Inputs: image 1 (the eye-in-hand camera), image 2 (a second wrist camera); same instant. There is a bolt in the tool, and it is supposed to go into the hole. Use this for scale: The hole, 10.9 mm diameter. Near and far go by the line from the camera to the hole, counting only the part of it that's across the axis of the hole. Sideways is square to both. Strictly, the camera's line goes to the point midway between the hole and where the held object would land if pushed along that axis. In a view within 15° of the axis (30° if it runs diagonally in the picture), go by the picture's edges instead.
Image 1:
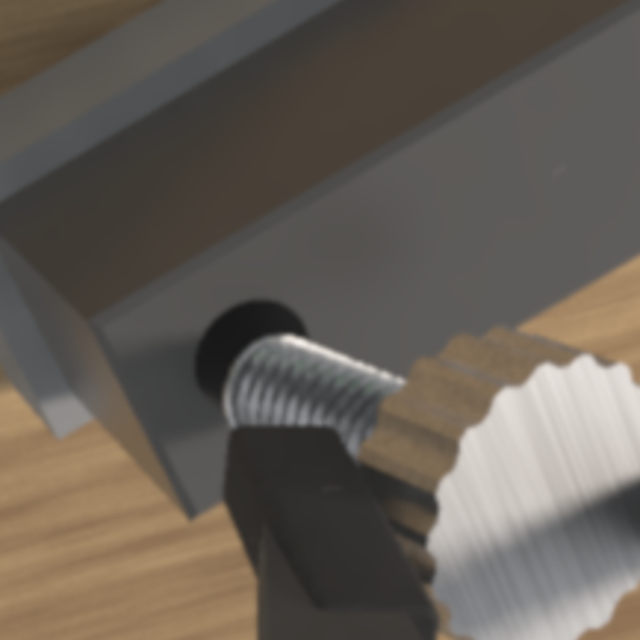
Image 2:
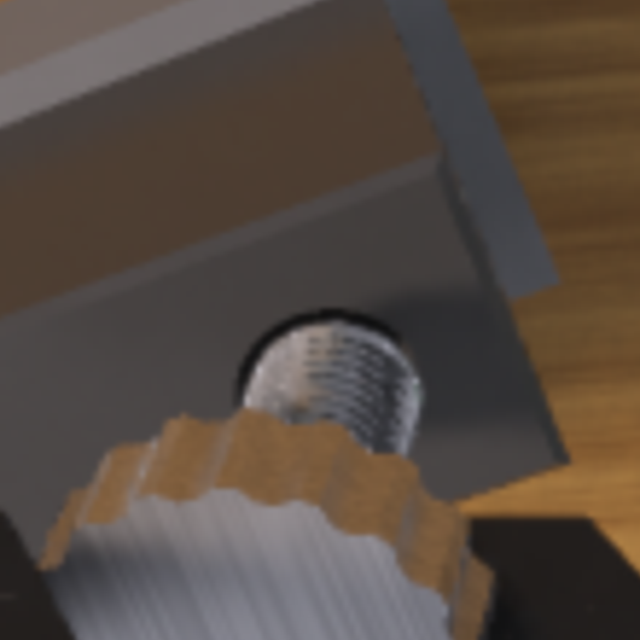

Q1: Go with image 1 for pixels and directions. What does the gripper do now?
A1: Swing the bolt's tail end 12 deg toward the bottom of the picture and 8 deg nearer to the camera, pivoting on its tip. Move the bolt 1 mm toward the top of the picture and 1 mm nearer to the camera. Then guide it straight in.
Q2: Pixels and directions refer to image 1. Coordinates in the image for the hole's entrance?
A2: (252, 357)
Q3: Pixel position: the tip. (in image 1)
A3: (267, 388)
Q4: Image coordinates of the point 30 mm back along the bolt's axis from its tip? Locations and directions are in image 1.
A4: (514, 494)
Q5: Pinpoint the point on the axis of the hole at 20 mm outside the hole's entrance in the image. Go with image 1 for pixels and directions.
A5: (351, 443)
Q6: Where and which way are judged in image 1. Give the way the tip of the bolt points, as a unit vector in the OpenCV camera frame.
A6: [-0.43, -0.25, 0.87]
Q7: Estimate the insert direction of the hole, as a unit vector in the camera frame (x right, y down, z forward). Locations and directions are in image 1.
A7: [-0.20, -0.34, 0.92]
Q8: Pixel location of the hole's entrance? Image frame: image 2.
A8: (327, 388)
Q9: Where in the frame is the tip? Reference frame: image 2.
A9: (337, 391)
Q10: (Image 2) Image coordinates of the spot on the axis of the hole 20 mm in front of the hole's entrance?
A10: (367, 542)
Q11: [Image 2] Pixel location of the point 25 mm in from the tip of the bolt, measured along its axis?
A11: (268, 599)
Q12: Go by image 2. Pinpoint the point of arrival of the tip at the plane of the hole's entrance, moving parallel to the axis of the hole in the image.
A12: (331, 366)
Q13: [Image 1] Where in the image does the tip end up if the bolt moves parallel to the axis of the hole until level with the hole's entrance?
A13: (250, 373)
